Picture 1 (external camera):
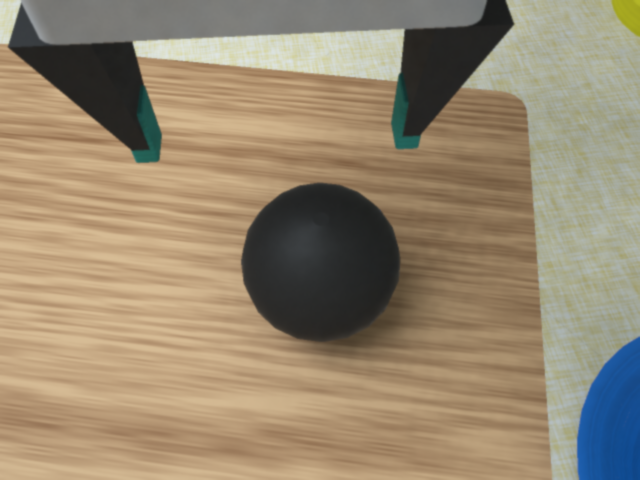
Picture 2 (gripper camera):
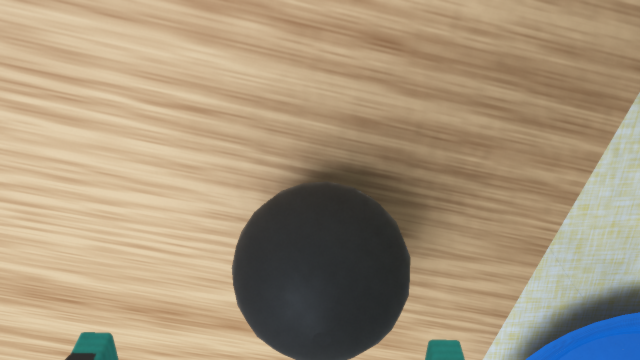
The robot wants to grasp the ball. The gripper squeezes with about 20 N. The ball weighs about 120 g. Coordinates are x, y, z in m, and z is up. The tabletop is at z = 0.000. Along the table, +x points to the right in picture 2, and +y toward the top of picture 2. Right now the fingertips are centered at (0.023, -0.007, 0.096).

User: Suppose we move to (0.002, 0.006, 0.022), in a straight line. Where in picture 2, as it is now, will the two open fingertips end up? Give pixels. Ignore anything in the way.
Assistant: (118, 177) and (343, 182)

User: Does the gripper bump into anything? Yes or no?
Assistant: Yes
